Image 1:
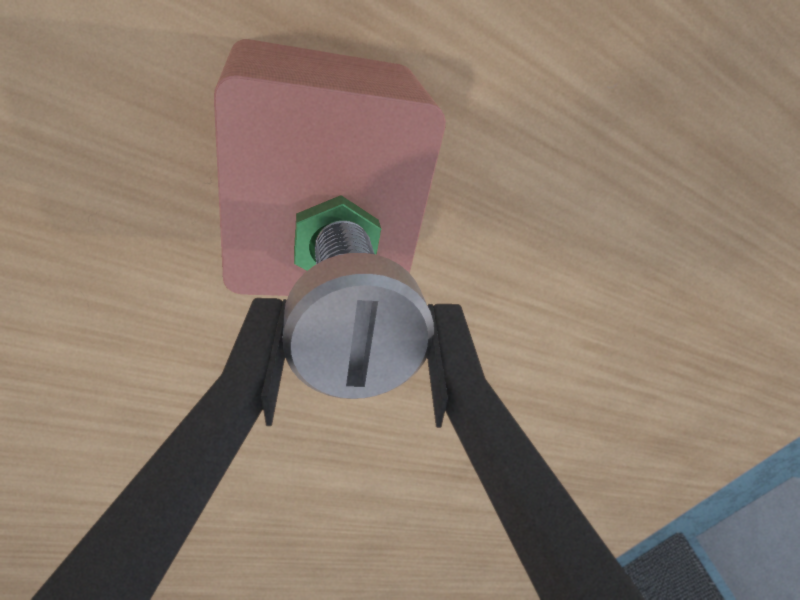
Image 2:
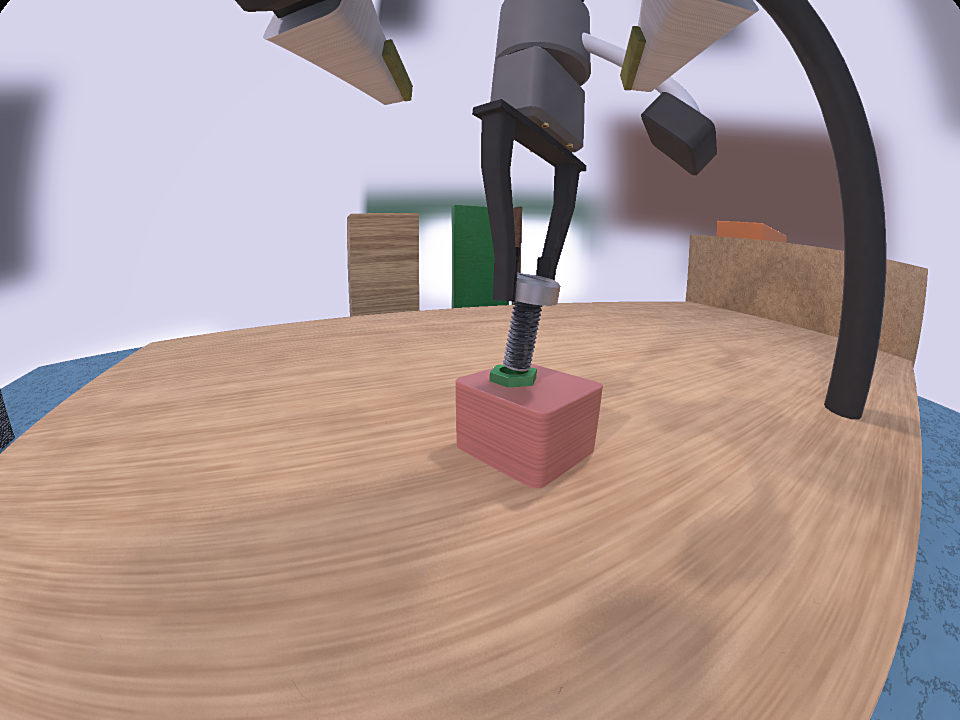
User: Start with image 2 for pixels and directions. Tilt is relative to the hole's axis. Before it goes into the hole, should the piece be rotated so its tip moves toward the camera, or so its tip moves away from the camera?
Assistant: It should be rotated so its tip moves toward the camera.
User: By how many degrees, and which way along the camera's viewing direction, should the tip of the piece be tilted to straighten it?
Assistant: 4° toward the camera
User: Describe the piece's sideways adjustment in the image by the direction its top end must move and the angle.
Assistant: Left, 8°
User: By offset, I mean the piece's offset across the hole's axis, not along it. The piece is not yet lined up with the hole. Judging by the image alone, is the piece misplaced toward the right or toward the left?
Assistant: Toward the right
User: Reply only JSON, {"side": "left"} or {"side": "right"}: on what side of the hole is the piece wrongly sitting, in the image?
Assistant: {"side": "right"}
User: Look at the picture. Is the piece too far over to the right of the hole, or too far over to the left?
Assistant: right
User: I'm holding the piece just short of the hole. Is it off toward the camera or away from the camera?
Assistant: It's off toward the camera.
